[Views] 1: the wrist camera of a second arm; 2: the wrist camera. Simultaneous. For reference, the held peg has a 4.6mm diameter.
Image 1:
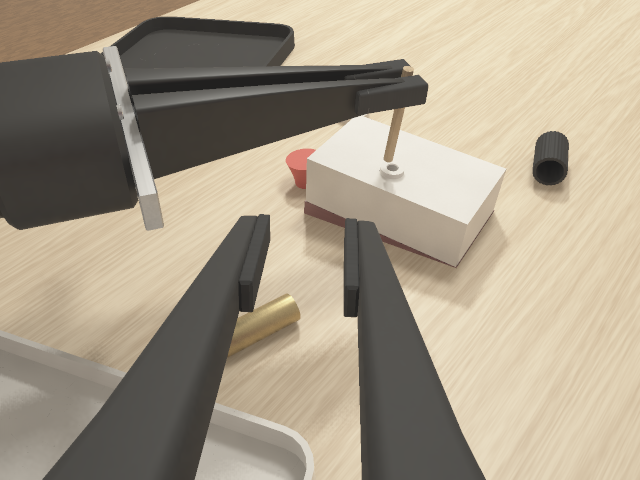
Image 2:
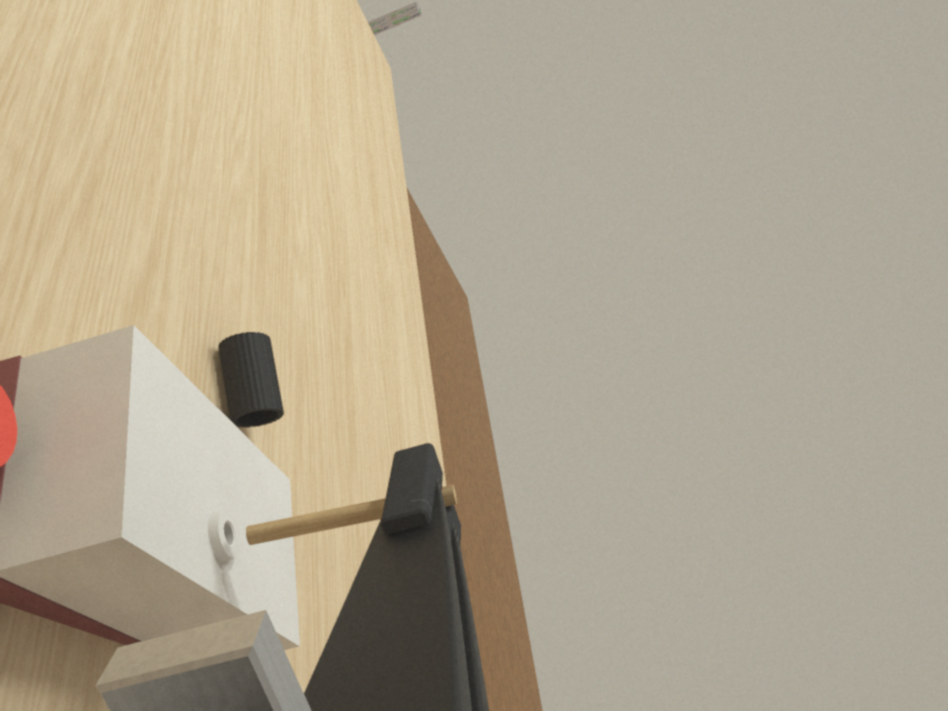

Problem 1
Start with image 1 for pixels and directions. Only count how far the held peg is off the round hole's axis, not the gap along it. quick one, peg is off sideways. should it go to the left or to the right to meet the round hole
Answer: to the right
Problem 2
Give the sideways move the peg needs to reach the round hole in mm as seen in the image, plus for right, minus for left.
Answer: +3 mm
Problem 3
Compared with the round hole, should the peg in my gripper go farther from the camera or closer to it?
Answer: It should go farther from the camera.
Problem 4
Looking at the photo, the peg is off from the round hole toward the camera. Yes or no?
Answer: Yes
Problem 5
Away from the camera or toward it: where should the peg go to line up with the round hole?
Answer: Away from it
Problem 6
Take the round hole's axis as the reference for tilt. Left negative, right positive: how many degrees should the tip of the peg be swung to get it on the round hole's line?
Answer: 4°
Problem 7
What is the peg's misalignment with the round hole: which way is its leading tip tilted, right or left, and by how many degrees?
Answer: Left, 4 degrees
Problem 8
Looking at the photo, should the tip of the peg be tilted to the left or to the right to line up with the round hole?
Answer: To the right.
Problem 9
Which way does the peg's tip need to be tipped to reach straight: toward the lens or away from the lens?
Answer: Toward the lens, by 3°.
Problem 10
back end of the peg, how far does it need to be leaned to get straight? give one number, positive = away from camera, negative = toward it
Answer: +3°
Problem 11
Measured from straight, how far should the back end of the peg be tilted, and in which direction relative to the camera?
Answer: 3°, away from the camera
